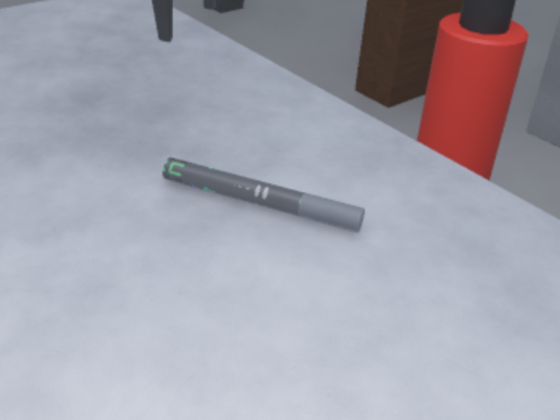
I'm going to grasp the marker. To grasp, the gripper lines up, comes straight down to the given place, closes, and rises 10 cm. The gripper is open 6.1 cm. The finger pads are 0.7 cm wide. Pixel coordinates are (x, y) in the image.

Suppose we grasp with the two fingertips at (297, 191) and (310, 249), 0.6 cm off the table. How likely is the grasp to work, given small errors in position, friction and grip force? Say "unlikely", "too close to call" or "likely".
too close to call
